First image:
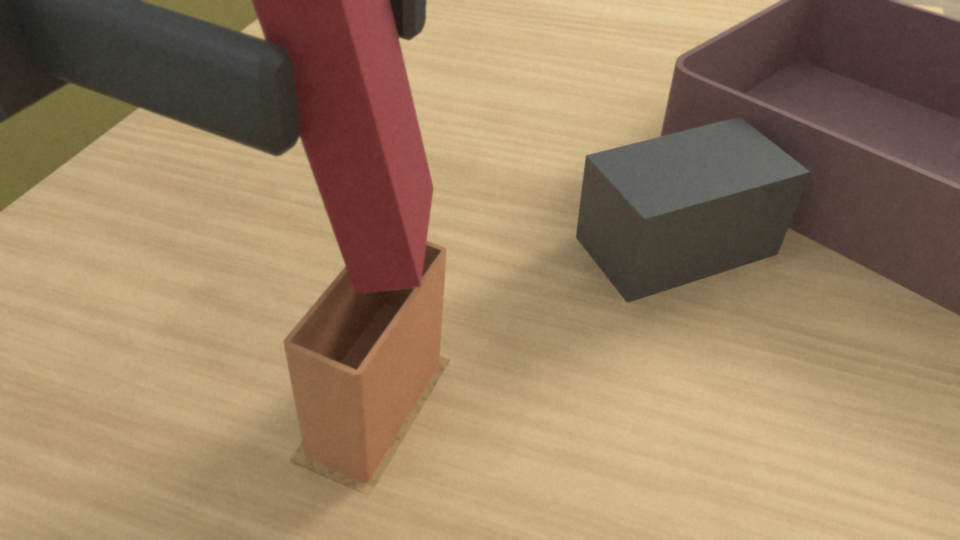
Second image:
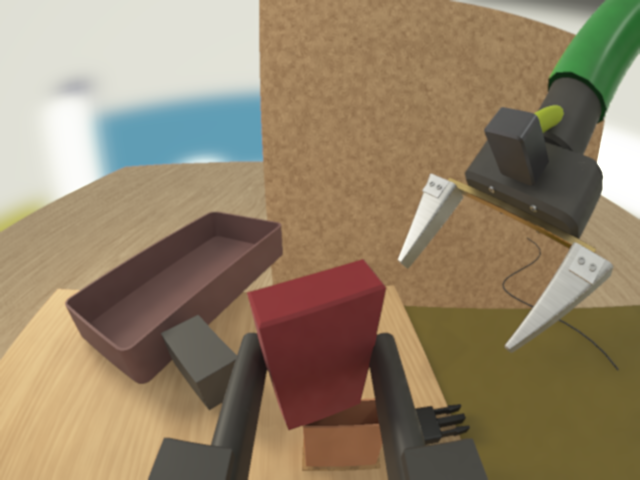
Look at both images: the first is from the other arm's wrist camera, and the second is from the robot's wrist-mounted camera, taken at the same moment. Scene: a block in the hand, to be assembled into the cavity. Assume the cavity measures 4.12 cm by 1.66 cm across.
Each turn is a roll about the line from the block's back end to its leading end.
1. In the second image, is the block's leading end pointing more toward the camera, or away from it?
Away
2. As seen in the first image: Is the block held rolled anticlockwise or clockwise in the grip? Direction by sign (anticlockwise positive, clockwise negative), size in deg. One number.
22.7
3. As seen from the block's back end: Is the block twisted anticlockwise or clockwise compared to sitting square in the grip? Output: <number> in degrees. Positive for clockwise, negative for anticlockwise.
-22.7
